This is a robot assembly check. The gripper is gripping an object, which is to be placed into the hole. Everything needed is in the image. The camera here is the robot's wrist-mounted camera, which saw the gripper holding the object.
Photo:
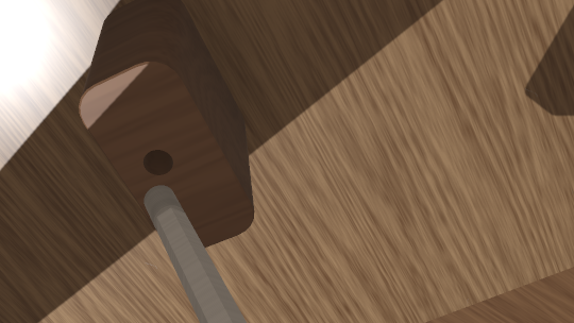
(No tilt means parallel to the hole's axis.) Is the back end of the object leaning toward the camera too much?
Yes
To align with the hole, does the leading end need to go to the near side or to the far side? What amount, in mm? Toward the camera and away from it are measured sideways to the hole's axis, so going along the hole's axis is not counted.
Far side, 4 mm
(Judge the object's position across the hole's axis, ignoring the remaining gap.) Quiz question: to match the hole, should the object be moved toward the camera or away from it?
Away from it
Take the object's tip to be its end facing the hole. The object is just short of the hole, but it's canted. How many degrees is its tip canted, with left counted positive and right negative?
+16°
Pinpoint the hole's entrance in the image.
[158, 162]
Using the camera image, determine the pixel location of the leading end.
[158, 197]
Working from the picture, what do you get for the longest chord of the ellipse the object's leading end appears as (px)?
23 px
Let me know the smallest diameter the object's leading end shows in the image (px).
20 px
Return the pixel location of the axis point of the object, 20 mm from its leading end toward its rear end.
[179, 237]
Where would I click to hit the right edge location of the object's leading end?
[169, 197]
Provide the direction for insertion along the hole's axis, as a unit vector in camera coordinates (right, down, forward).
[0.00, -0.58, 0.81]
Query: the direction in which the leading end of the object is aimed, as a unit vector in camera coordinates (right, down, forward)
[-0.28, -0.46, 0.84]
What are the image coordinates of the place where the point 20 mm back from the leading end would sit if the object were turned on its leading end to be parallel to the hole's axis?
[154, 248]
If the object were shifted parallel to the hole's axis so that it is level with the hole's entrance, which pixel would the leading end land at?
[162, 151]
